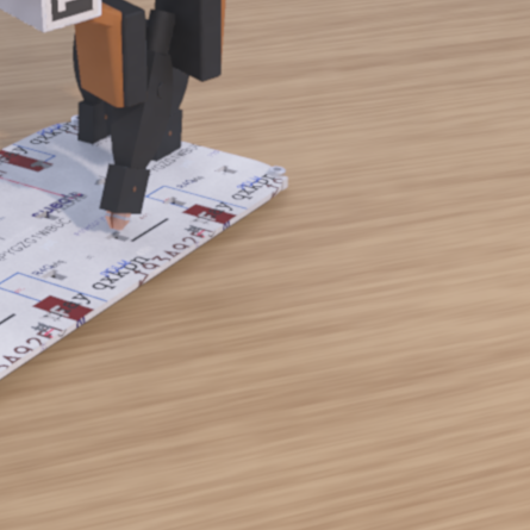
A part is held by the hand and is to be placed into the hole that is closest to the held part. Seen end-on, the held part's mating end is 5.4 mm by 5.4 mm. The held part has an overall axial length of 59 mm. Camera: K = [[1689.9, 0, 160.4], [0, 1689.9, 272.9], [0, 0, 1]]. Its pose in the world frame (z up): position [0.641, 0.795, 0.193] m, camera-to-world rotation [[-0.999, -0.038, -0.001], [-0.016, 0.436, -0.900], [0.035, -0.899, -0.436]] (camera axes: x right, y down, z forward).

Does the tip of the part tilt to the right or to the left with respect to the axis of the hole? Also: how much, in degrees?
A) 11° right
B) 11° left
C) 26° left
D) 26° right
B
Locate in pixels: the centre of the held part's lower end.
(116, 229)
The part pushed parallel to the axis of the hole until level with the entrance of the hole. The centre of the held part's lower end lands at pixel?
(116, 234)
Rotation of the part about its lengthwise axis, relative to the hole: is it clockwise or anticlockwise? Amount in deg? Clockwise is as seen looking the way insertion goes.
Hard to tell from this view: probably between 9° clockwise and 19° anticlockwise. I'd look again from closer, or from another side.
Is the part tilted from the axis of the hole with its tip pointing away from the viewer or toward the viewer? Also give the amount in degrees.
Toward, 18°
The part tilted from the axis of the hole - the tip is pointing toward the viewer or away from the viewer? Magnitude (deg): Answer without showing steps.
Toward, 18°
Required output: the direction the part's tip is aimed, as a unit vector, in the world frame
[0.18, 0.31, -0.93]
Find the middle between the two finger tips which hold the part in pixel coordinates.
(151, 79)
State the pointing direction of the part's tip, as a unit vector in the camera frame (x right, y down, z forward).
[-0.21, 0.97, 0.13]
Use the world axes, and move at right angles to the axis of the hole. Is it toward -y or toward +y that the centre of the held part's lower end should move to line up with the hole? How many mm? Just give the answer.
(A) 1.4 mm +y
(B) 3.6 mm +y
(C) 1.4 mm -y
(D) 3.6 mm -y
A
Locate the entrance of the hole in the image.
(118, 237)
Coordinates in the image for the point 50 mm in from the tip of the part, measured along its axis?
(156, 45)
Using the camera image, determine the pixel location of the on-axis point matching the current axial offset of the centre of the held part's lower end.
(118, 231)
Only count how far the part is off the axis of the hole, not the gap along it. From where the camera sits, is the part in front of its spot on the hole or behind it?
behind
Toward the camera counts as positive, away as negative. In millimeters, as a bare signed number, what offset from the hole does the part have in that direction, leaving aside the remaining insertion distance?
-1.4
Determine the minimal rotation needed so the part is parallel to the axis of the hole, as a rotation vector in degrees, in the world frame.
[-18, 10, 0]
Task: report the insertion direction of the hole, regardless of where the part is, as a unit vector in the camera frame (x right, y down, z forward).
[-0.03, 0.90, 0.44]
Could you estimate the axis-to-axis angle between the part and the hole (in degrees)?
21°
